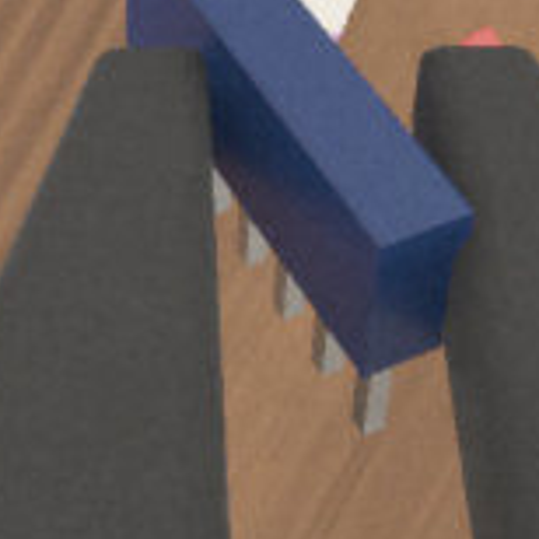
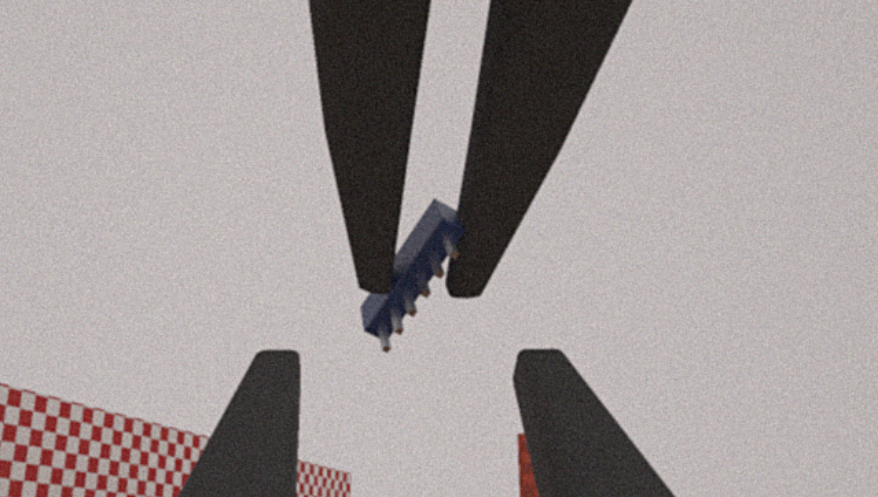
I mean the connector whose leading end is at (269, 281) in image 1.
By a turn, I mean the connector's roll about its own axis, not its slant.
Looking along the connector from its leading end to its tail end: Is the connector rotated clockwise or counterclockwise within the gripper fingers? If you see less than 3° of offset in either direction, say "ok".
clockwise
